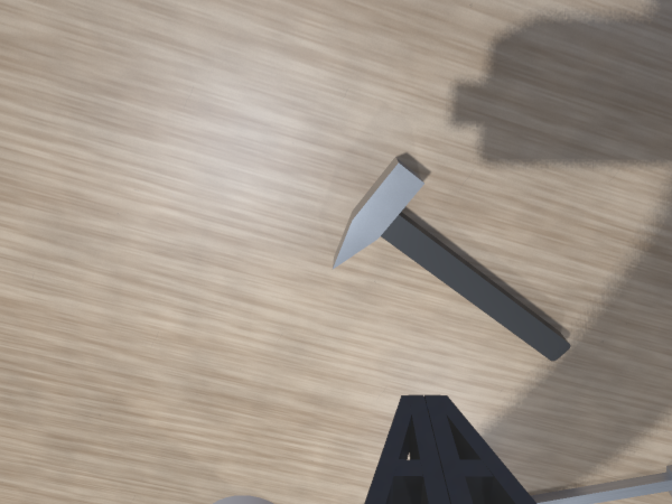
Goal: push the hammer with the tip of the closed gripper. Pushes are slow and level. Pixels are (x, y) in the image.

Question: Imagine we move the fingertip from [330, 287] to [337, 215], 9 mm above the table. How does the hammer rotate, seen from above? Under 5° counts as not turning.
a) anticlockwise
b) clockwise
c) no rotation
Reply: b
